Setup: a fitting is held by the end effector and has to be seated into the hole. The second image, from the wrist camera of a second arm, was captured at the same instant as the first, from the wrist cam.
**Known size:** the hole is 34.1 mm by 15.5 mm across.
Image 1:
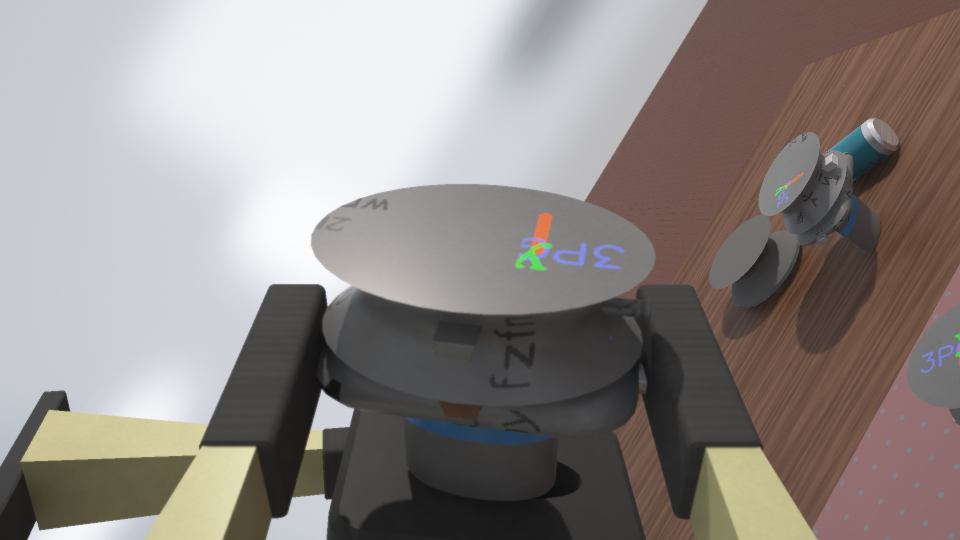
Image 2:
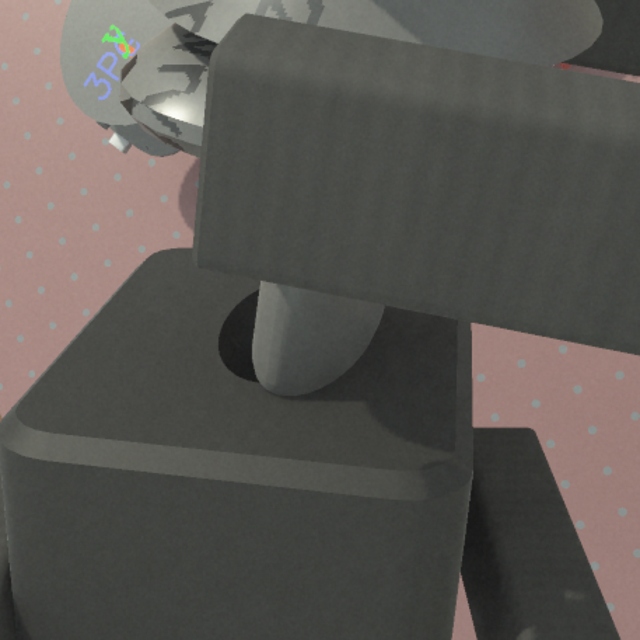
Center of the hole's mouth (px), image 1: [504, 471]
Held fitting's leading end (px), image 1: [479, 475]
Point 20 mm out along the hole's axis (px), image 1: [520, 395]
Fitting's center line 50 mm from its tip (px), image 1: [479, 272]
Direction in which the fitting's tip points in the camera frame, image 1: [0.00, 0.85, 0.53]
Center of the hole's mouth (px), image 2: [286, 325]
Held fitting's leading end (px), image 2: [320, 329]
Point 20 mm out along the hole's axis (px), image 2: [292, 164]
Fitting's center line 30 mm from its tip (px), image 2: [364, 77]
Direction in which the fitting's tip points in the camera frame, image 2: [-0.12, 0.82, 0.57]
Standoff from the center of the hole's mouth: 2 mm
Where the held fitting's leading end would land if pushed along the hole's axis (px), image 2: [319, 347]
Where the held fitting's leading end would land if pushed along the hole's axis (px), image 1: [478, 484]
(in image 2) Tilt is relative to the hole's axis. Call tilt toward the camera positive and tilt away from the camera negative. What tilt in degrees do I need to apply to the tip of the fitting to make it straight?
+9°
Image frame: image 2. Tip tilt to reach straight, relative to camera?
9° toward the camera.
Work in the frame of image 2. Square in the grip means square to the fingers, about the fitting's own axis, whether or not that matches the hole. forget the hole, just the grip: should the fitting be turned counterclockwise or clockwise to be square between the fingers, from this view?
counterclockwise
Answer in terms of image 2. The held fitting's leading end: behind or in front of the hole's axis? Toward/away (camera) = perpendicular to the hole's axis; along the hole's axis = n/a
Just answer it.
In front
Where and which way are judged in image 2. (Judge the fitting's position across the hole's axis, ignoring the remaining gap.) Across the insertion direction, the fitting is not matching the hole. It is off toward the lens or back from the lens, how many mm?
Toward the lens, 6 mm.
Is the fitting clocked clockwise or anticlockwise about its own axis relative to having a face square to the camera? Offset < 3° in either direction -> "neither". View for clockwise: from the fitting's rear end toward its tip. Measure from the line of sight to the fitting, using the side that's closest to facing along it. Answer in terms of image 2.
Clockwise
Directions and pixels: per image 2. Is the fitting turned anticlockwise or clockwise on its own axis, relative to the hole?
Clockwise
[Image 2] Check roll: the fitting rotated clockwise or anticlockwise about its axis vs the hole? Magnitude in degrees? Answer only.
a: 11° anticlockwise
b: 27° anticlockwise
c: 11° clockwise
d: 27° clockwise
c
